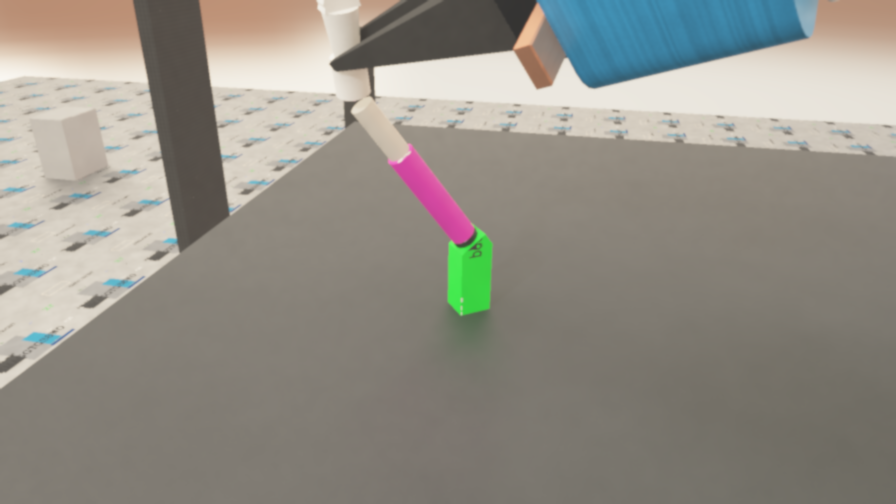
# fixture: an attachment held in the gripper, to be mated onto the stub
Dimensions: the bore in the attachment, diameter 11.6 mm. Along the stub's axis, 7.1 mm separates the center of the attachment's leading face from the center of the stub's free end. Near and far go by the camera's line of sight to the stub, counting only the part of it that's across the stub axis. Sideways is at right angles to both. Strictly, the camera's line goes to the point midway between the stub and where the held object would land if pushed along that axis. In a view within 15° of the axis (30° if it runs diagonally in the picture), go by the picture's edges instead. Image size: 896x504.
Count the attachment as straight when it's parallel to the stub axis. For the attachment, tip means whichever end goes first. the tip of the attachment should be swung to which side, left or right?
right
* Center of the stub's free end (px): (361, 105)
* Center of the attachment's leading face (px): (353, 93)
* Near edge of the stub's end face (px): (364, 108)
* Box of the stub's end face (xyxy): [351, 96, 371, 113]
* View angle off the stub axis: 69.3°
